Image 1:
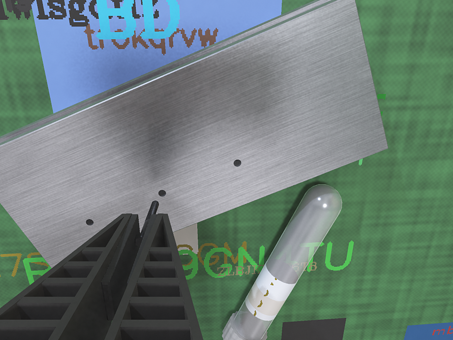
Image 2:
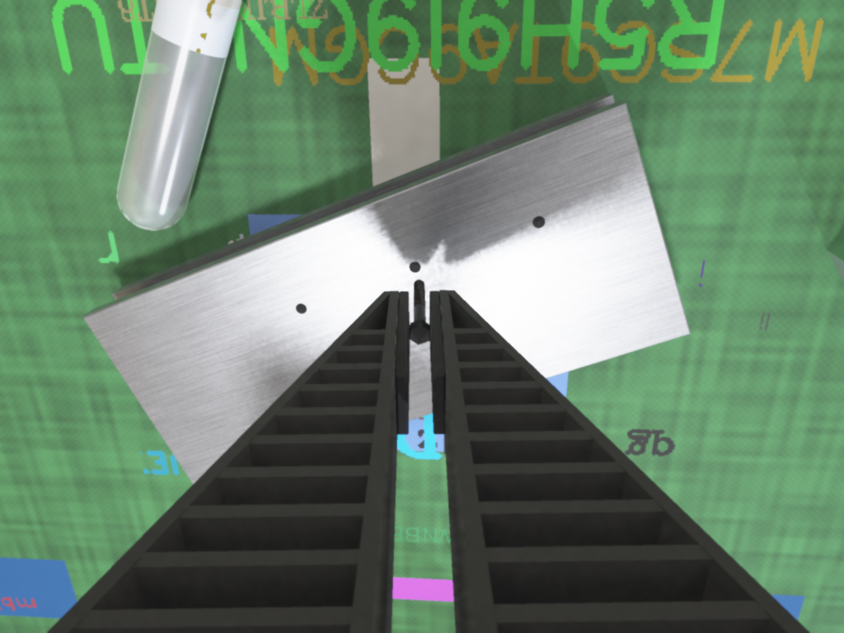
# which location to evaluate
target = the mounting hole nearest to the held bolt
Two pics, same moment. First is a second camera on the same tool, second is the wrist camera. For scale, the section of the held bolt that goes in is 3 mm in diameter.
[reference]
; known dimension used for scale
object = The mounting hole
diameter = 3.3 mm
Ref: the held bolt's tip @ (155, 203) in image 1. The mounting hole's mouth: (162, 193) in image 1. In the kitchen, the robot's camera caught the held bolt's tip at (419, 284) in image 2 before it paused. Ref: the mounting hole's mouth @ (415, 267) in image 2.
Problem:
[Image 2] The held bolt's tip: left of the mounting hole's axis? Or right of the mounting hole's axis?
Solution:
Right

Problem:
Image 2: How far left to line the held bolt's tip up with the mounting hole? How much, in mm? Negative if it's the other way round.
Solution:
2.1

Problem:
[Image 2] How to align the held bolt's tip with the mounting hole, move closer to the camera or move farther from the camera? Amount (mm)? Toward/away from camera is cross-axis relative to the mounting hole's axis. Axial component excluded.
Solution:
Closer, 0.5 mm

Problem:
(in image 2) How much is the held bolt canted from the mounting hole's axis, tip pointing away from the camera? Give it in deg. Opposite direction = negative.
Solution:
-1

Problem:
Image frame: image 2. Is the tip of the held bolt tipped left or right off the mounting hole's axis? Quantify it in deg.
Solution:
Left, 5 deg

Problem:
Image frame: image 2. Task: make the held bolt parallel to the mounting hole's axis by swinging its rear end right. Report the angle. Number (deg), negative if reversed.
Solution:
-5

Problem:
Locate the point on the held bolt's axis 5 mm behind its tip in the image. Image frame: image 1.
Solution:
(153, 209)

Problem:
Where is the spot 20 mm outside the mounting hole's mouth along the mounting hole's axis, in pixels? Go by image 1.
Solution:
(158, 218)

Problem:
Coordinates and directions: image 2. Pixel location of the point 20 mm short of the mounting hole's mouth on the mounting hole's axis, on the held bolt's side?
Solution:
(408, 296)

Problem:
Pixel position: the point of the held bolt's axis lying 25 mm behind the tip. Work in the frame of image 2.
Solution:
(419, 329)

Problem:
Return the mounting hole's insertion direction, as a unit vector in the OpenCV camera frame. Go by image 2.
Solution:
[0.08, -0.41, 0.91]

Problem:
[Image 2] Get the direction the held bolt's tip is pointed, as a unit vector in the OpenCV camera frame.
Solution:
[-0.01, -0.44, 0.90]

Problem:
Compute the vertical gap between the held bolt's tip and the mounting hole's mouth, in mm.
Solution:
10.1 mm

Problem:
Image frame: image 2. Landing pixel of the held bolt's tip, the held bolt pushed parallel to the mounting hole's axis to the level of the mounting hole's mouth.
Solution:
(422, 270)

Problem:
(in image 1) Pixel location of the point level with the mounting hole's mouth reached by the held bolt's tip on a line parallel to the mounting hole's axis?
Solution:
(157, 191)
